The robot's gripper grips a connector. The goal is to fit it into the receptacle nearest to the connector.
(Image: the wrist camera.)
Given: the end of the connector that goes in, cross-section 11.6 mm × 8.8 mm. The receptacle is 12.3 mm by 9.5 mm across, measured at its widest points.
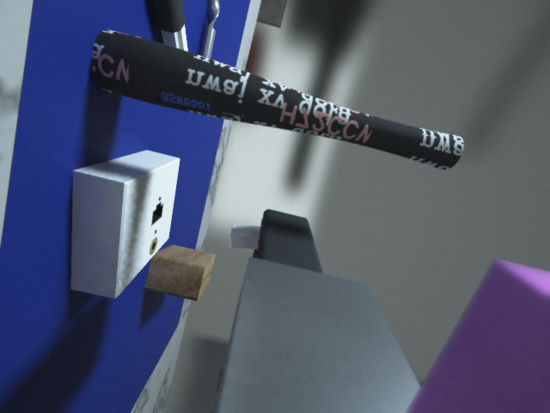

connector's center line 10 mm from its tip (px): (251, 237)

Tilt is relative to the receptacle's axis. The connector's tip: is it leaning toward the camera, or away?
away

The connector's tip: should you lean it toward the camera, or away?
toward
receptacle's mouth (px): (157, 214)
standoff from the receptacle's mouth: 40.0 mm
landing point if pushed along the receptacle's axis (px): (153, 217)
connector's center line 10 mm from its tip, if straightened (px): (251, 240)
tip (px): (232, 236)

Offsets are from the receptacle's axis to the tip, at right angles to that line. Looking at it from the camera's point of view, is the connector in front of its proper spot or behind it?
front

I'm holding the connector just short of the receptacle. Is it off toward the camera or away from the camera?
It's off toward the camera.
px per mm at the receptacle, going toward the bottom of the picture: 2.0

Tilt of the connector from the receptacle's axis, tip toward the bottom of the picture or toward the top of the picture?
down

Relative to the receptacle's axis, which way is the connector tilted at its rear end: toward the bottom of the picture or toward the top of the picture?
up
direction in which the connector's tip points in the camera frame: [-1.00, -0.08, 0.00]
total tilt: 10°
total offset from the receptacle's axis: 4.5 mm
